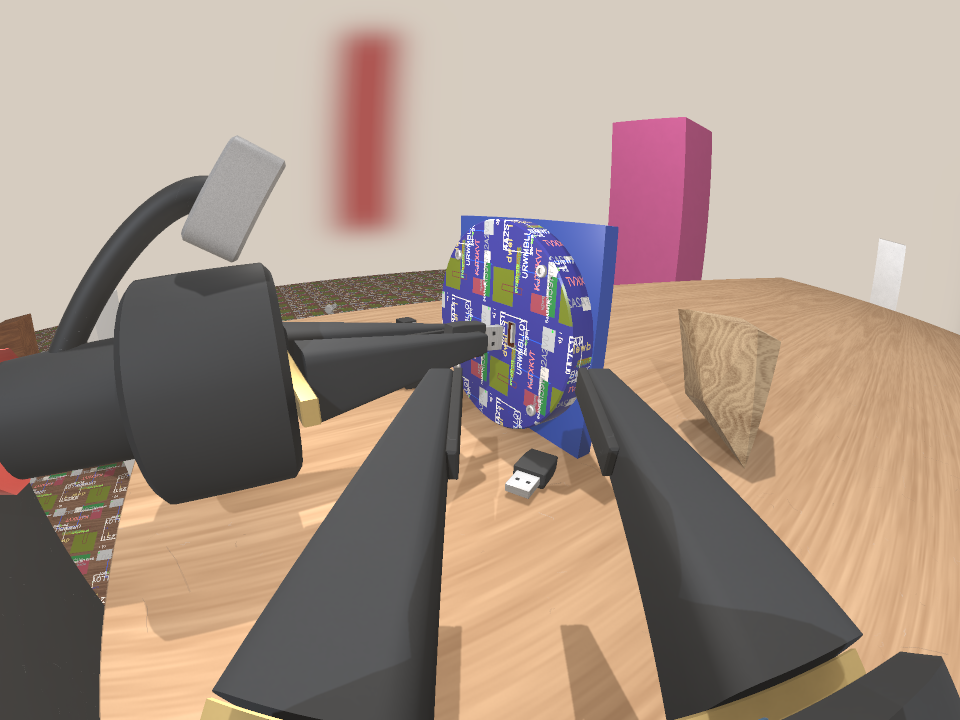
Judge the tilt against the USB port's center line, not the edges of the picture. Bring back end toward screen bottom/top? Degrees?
Toward screen bottom, 5°
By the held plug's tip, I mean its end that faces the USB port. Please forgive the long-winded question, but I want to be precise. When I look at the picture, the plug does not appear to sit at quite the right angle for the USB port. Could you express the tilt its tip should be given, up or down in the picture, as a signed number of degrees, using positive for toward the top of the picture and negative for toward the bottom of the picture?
+5°
